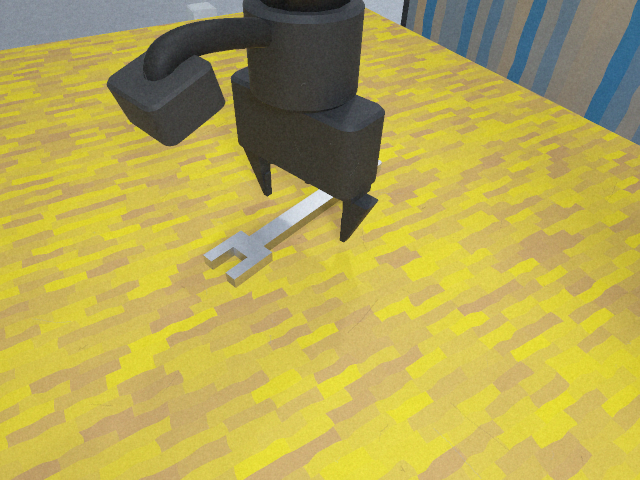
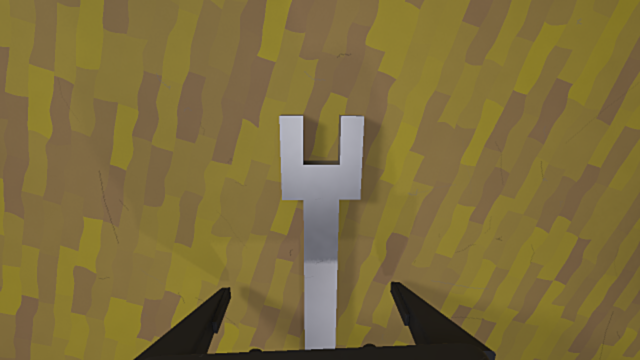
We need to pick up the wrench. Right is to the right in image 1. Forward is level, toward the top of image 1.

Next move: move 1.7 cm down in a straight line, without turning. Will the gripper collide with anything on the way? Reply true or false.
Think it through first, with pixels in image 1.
Path of the gripper's tip: (304, 216) to (304, 231)
Height above the table: 0.6 cm to -1.1 cm
After 0.7 cm, a finger hits the table at (266, 202).
Answer: true
